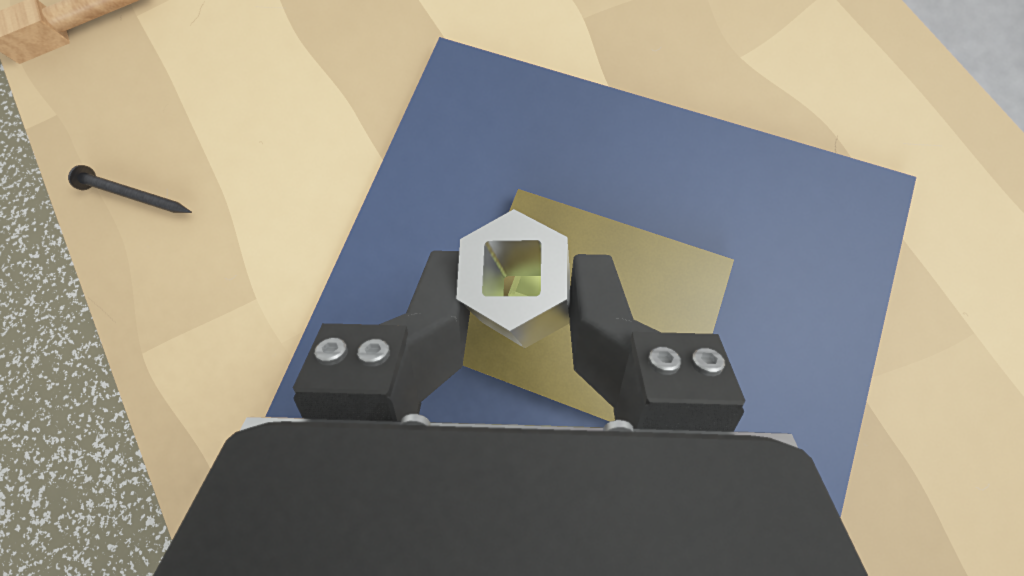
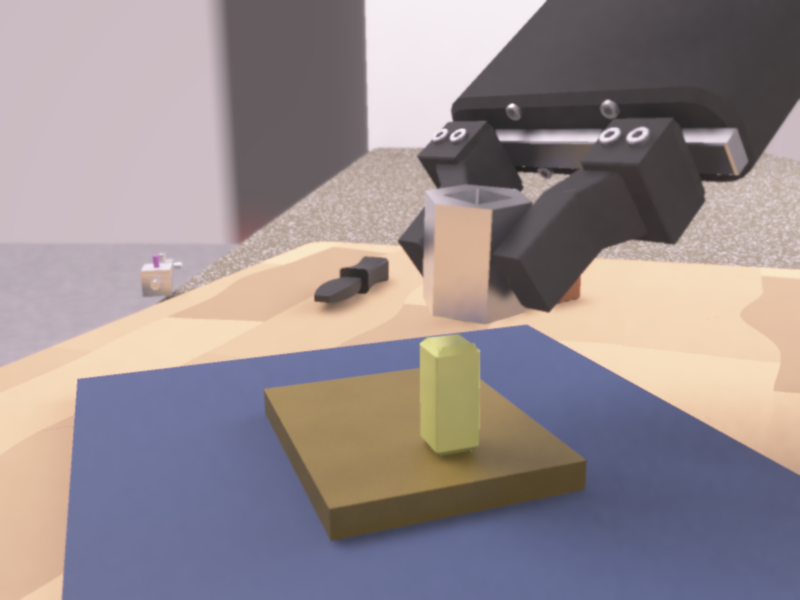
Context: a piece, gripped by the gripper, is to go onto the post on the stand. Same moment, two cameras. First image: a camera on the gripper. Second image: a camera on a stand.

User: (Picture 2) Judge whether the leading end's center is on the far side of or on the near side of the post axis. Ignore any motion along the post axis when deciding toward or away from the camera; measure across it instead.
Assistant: Far side

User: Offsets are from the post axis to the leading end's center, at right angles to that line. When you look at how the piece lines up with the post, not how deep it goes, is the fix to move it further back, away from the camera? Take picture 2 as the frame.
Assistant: No

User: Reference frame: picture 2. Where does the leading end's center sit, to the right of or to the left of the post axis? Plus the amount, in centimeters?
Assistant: Right, 0.61 cm

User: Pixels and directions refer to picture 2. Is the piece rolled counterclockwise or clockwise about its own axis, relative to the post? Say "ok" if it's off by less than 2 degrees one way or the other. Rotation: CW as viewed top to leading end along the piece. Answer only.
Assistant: Counterclockwise

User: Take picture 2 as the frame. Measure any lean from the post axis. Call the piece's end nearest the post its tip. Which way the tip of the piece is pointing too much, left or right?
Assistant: It points too much to the left.

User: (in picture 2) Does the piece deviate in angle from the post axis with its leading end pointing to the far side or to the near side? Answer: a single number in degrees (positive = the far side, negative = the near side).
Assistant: 5
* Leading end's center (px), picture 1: [526, 298]
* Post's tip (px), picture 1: [533, 283]
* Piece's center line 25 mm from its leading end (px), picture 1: [514, 273]
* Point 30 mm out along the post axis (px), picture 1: [533, 255]
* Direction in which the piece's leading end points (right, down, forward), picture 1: [0.14, 0.25, 0.96]
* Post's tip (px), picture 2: [449, 340]
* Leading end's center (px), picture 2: [472, 305]
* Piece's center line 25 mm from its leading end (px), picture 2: [477, 213]
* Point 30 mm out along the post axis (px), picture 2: [449, 228]
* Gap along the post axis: 0.89 cm
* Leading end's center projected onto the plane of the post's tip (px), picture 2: [472, 337]
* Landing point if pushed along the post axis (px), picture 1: [526, 304]
